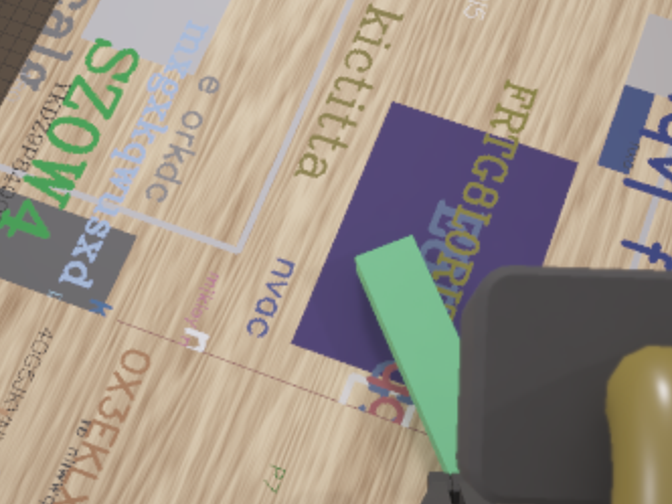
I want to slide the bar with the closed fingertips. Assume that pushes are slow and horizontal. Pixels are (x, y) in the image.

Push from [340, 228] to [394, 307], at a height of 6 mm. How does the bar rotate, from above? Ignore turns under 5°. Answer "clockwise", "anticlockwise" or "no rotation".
no rotation

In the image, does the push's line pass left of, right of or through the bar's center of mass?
Through it

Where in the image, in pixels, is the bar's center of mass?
[432, 364]
